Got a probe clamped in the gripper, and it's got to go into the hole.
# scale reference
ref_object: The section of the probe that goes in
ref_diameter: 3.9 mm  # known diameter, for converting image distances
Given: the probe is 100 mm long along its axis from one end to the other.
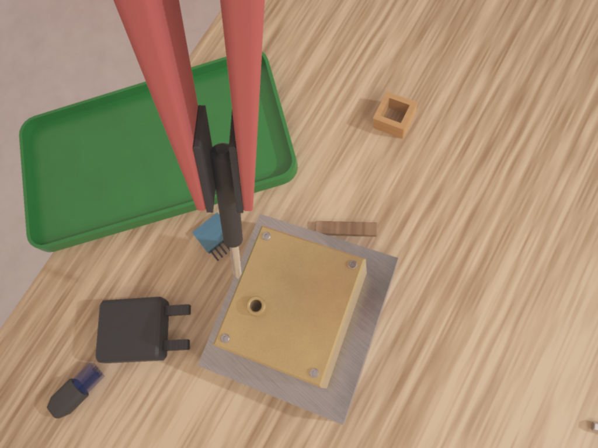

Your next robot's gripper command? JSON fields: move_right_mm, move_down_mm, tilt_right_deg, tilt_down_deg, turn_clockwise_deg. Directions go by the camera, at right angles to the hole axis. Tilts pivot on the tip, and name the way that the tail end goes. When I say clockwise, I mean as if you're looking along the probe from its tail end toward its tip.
{"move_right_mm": 3.9, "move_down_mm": 9.6, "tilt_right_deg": -11, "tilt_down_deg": 13, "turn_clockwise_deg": 0}

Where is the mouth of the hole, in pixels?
(255, 305)

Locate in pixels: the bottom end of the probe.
(237, 278)

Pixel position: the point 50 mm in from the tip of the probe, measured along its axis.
(231, 226)

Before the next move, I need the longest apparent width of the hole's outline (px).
12 px

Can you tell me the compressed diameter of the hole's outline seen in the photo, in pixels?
12 px

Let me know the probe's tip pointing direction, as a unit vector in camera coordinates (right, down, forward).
[-0.05, 0.51, 0.86]

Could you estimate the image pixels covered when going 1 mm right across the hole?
1.9

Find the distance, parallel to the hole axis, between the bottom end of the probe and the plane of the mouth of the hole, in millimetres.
23.2 mm

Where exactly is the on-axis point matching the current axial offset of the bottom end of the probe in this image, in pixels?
(245, 297)

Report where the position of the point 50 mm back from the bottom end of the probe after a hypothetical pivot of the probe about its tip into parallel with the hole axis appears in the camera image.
(206, 251)

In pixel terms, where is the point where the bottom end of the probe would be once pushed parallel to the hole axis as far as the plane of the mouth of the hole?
(248, 287)
